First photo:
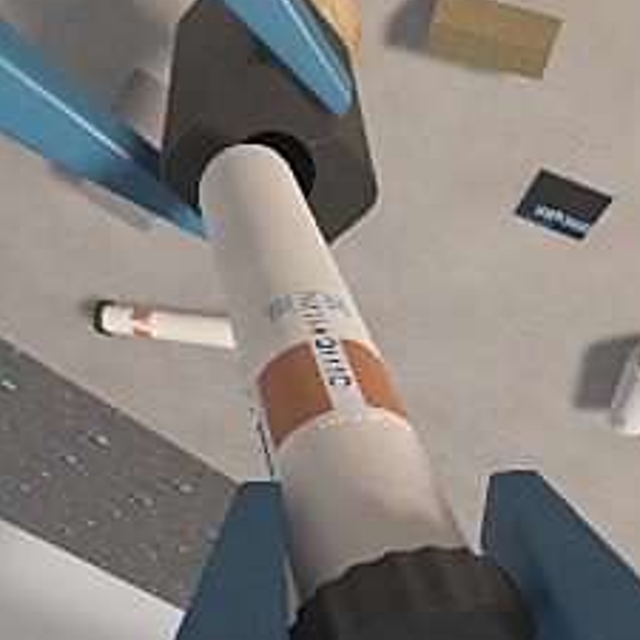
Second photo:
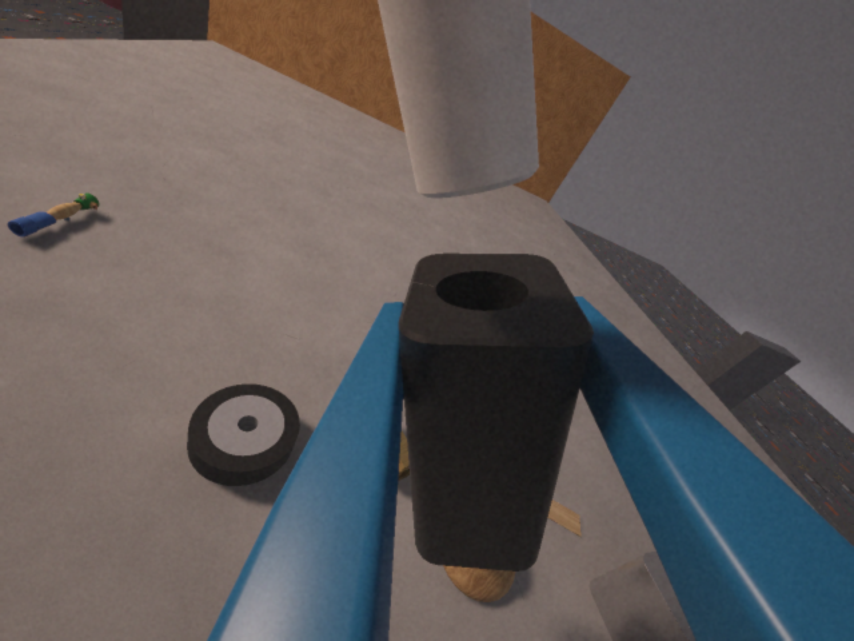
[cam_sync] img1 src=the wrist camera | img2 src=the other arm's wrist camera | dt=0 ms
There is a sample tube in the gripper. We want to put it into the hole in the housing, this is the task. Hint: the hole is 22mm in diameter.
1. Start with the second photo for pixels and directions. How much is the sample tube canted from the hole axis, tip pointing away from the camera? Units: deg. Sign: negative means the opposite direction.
-1

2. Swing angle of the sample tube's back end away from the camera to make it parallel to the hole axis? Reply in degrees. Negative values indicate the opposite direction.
-1

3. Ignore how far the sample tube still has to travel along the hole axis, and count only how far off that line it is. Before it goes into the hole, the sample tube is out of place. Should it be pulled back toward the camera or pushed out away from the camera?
Pushed out

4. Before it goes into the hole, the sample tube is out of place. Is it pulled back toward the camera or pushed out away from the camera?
Pulled back
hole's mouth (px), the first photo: (271, 175)
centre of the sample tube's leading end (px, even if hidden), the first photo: (246, 192)
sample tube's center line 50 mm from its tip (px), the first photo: (289, 314)
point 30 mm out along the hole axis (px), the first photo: (274, 244)
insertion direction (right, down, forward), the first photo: [-0.03, -0.79, 0.61]
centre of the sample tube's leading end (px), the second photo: (476, 184)
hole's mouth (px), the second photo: (481, 288)
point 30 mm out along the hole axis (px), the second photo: (489, 151)
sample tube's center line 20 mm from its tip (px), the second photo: (458, 46)
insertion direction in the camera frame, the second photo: [0.02, 0.87, 0.50]
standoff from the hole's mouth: 25.7 mm
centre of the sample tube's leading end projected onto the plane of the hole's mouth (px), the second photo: (471, 311)
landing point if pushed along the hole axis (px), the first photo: (245, 135)

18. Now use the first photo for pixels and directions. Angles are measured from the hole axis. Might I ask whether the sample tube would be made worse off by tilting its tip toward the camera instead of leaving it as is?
No

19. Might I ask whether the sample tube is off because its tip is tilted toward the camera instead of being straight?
No
